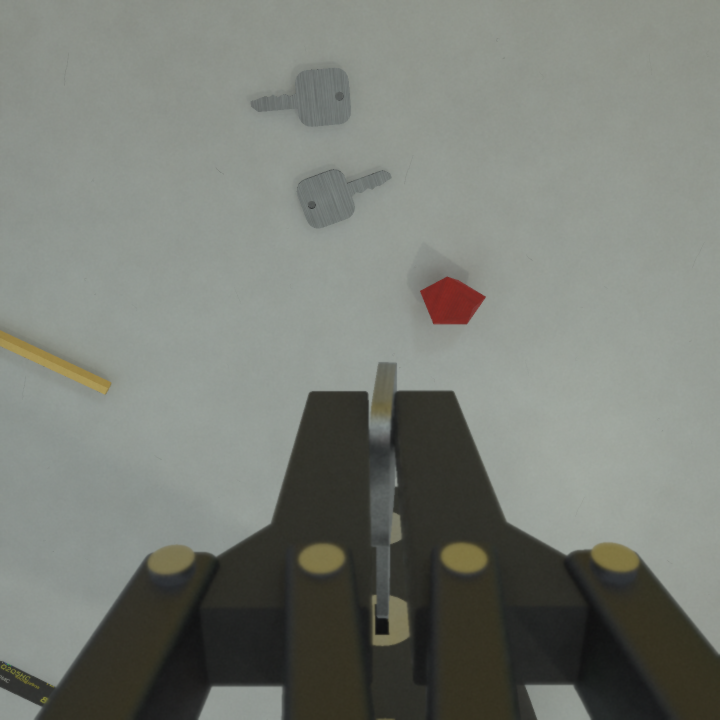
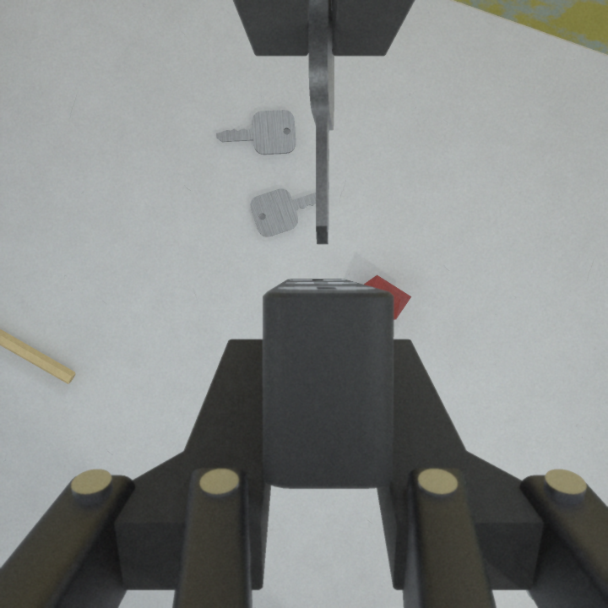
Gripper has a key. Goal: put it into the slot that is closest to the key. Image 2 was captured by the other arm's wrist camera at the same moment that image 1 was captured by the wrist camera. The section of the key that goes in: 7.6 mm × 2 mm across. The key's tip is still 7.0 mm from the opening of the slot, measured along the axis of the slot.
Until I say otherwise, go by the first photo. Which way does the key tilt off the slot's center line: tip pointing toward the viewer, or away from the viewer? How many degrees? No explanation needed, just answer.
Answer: 0°
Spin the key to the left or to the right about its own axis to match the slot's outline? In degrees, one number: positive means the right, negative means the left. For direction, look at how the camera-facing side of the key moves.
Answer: +5
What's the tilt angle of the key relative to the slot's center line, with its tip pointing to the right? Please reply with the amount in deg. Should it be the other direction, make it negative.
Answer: 0
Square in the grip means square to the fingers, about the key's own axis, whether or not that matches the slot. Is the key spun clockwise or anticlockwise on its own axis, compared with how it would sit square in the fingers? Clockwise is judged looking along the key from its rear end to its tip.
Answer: clockwise
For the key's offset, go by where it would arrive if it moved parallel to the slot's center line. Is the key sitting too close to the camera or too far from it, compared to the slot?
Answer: Too close
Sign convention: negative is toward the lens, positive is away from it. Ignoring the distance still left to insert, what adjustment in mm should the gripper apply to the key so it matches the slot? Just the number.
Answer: 6
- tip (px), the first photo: (383, 613)
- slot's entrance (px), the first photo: (381, 619)
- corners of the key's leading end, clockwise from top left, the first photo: (378, 608), (389, 609), (388, 618), (377, 617)
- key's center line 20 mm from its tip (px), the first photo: (383, 521)
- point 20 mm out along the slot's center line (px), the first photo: (382, 533)
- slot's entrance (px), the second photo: (321, 283)
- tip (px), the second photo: (322, 244)
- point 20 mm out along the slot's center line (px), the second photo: (321, 175)
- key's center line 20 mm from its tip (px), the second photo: (322, 129)
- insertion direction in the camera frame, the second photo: [0.00, 1.00, 0.05]
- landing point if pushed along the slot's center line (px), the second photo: (322, 283)
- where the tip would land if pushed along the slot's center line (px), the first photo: (383, 643)
